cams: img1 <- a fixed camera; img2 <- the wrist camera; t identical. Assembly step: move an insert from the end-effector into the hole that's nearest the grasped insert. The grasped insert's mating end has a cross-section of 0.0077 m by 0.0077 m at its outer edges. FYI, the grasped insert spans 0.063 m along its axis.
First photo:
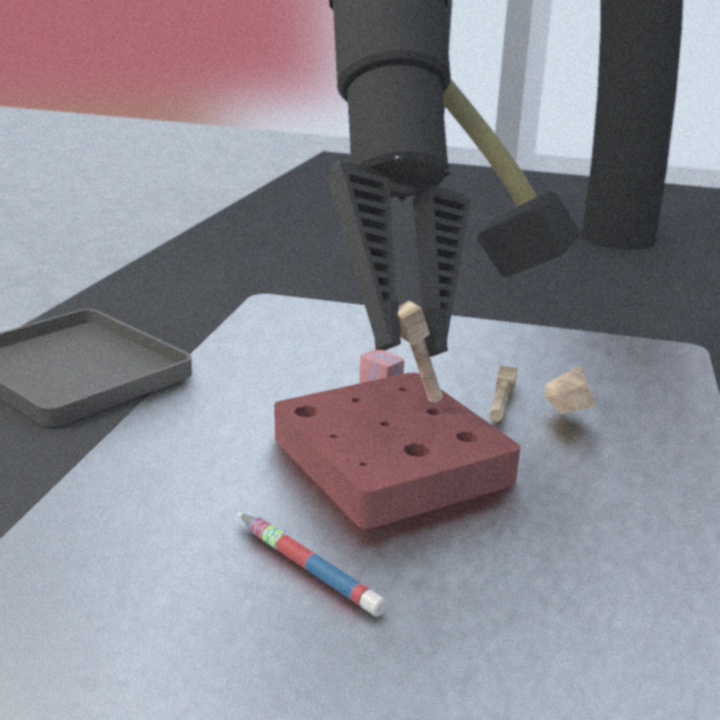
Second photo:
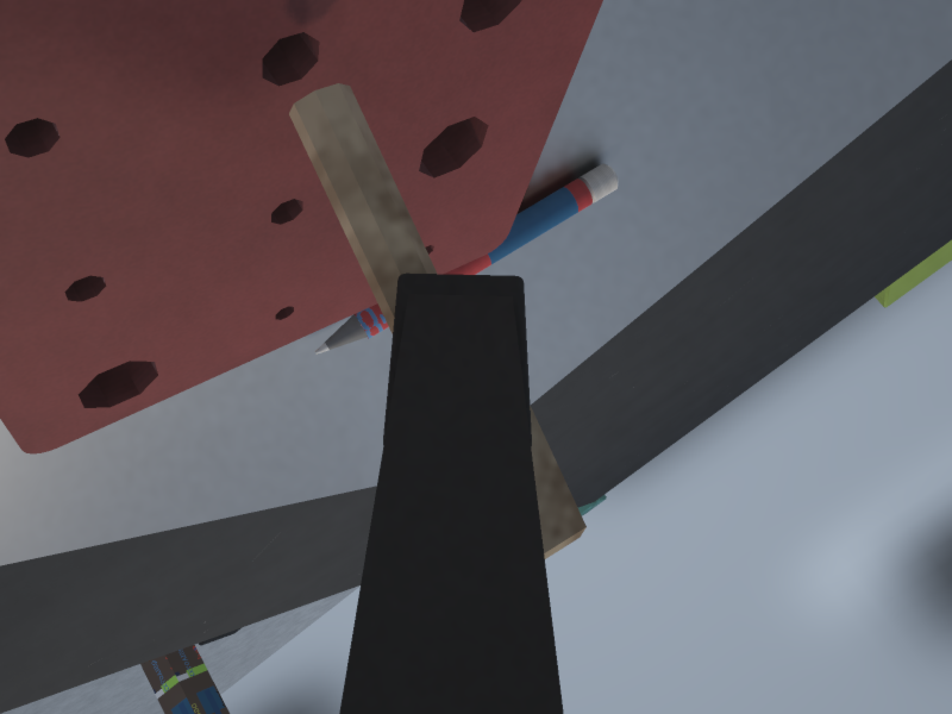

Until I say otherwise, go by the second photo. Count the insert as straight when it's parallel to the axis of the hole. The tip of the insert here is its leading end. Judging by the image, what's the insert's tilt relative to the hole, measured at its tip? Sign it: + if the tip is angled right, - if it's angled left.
10°
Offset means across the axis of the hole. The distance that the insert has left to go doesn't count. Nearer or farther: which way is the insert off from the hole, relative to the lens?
Nearer
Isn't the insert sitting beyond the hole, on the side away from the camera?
No
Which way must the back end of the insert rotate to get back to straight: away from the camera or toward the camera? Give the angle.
Toward the camera, 19°
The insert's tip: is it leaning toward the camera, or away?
toward
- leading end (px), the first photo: [435, 398]
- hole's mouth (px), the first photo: [433, 411]
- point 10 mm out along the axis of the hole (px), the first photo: [434, 396]
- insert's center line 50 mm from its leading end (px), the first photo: [412, 327]
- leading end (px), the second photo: [319, 99]
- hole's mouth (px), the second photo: [291, 59]
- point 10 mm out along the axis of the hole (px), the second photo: [329, 114]
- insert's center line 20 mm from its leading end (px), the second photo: [387, 245]
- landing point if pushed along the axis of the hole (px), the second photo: [286, 53]
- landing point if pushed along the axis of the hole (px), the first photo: [434, 411]
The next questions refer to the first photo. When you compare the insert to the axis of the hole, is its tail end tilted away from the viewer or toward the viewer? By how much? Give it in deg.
toward, 13°
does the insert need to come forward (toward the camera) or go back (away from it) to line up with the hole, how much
forward, 1 mm
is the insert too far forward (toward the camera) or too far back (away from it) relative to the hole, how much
too far back, 1 mm
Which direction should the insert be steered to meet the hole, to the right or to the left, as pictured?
It should be steered to the left.
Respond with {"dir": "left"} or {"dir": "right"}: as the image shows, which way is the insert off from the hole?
{"dir": "right"}
